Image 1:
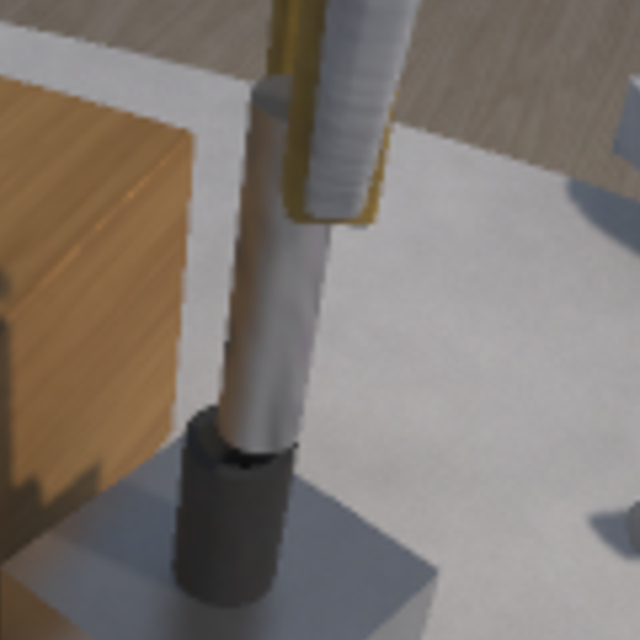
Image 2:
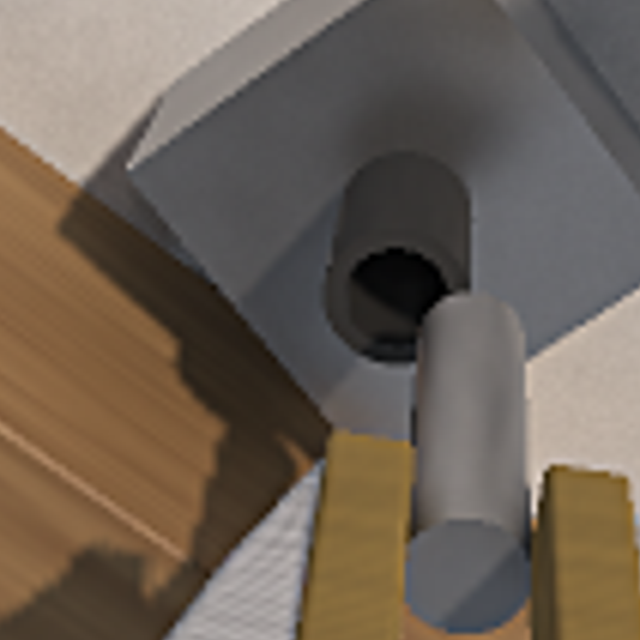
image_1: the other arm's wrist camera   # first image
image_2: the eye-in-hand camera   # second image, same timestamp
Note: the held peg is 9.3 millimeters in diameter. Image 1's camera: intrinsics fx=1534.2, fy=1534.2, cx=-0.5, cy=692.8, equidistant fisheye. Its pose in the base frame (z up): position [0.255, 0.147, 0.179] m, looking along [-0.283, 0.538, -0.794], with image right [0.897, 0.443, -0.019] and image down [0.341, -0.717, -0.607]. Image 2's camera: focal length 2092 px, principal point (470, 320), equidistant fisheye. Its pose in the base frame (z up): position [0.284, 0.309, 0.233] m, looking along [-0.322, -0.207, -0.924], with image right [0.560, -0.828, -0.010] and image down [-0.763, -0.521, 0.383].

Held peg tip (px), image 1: (258, 425)
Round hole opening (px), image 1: (240, 439)
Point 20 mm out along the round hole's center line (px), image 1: (257, 306)
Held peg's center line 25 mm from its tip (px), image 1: (282, 241)
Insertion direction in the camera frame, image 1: [0.02, 0.61, 0.79]
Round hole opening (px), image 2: (396, 297)
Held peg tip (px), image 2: (471, 341)
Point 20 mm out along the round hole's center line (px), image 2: (385, 388)
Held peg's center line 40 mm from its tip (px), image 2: (465, 565)
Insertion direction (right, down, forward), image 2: [0.01, -0.38, 0.92]
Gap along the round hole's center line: 8.7 mm
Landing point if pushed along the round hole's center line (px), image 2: (472, 303)
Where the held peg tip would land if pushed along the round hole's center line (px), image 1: (250, 481)

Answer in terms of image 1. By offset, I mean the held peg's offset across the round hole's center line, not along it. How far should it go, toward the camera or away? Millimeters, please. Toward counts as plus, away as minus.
-6.7 mm

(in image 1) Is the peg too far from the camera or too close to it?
Too close to the camera, by 6.7 mm.

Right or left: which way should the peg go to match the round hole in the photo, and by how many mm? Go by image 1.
Left, 1.8 mm

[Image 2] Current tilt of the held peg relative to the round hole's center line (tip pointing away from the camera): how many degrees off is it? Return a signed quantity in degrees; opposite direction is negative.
0

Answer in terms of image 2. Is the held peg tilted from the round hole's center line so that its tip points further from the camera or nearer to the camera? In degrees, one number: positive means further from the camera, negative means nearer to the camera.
0
